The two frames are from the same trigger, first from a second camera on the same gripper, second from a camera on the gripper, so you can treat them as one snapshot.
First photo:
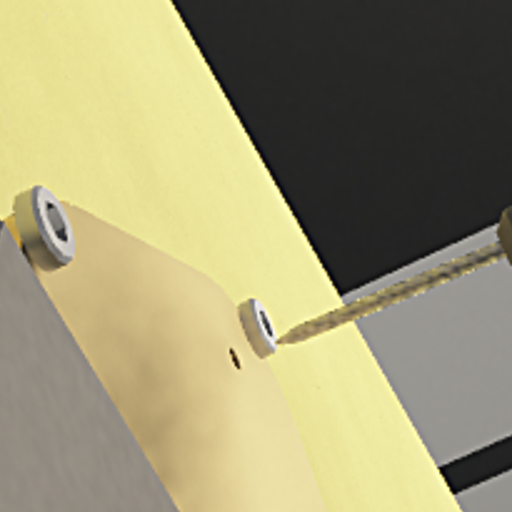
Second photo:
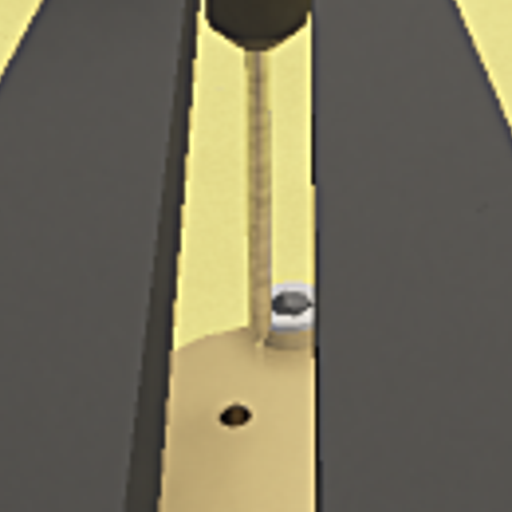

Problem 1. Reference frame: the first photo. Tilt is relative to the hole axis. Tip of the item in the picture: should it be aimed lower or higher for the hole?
lower
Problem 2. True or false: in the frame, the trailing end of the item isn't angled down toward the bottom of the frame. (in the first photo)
False
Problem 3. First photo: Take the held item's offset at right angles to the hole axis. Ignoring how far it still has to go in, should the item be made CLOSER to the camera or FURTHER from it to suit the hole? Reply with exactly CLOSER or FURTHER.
CLOSER
